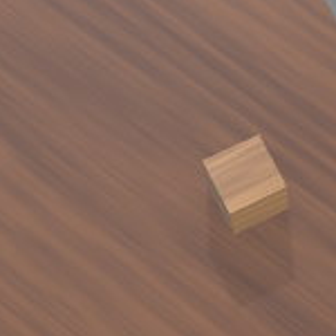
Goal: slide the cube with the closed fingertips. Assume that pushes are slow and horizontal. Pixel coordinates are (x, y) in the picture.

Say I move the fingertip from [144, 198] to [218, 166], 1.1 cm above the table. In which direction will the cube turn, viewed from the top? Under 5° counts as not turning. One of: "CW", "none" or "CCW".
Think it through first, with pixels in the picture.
In the picture, it goes mostly right.
The center of mass is at [246, 185].
The push's line passes above the center of mass.
Pushing right, above the center of mass, turns it clockwise.
Answer: CW
